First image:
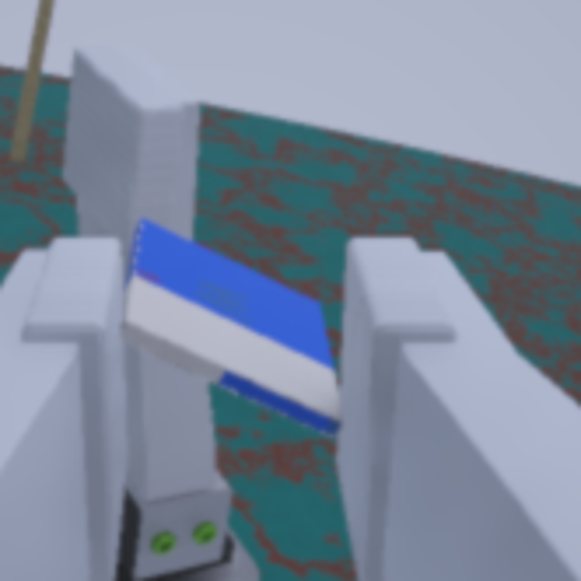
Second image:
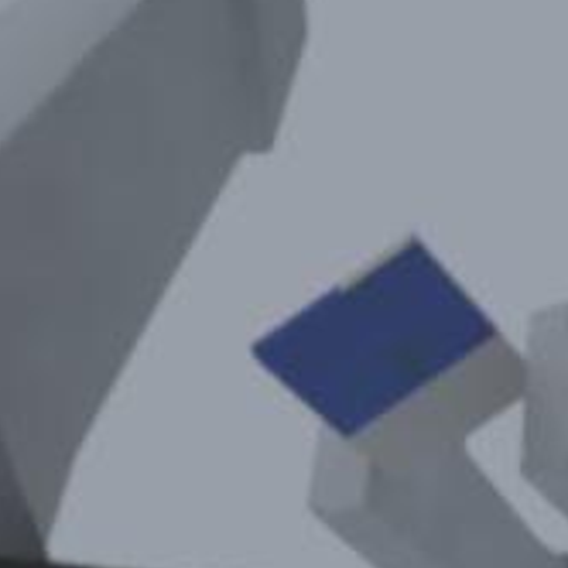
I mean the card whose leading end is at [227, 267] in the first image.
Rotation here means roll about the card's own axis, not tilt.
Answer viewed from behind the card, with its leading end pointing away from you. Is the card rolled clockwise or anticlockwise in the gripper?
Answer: Clockwise
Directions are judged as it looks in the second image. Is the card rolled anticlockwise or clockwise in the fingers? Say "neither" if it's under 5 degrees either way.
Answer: Anticlockwise
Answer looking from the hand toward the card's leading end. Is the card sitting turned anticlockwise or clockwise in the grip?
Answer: Clockwise
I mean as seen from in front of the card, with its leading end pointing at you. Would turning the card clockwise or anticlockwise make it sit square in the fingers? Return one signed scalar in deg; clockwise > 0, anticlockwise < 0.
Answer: 27
